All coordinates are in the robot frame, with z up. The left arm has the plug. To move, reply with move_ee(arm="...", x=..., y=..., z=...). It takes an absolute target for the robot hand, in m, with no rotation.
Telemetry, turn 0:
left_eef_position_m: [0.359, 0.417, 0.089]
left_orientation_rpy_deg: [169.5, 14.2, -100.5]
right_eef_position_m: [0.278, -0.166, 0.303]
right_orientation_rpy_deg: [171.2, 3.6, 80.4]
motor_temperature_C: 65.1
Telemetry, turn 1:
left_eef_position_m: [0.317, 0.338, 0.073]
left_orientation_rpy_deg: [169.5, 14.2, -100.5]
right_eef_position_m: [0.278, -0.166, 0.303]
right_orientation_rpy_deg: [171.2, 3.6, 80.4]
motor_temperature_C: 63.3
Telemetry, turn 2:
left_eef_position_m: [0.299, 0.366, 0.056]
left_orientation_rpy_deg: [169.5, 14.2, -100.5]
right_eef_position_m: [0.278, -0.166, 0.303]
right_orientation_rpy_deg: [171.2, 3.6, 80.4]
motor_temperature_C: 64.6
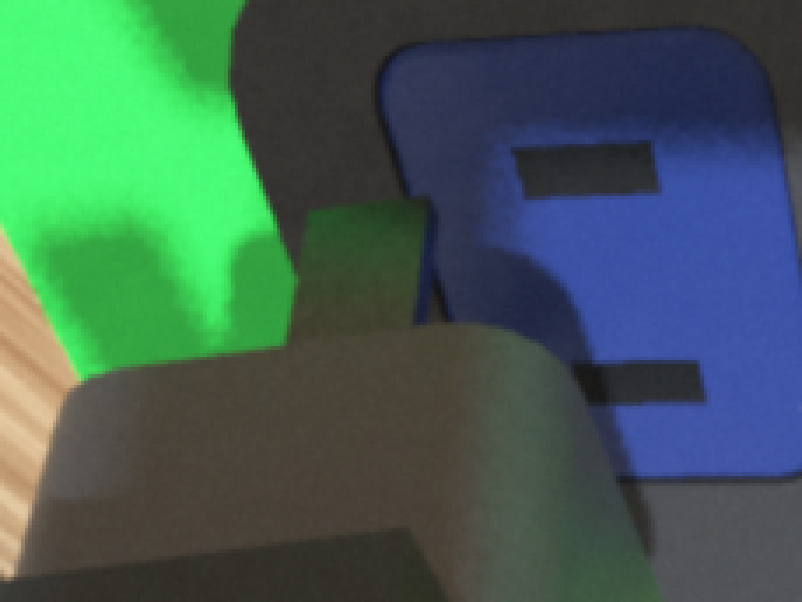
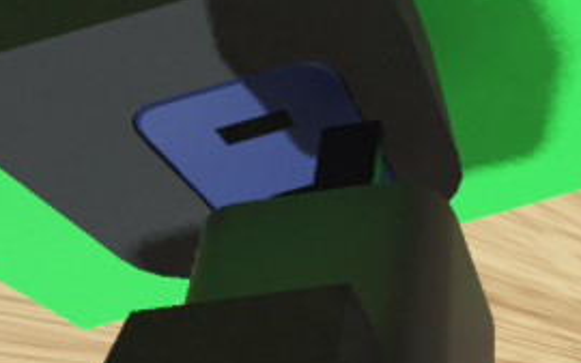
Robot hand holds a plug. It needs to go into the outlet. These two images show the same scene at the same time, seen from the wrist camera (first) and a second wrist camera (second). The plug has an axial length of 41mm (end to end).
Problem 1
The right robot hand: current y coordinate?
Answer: -0.166 m

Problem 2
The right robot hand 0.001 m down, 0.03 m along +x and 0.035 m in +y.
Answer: move_ee(arm="right", x=0.308, y=-0.131, z=0.302)

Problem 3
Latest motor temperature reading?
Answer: 64.6 C
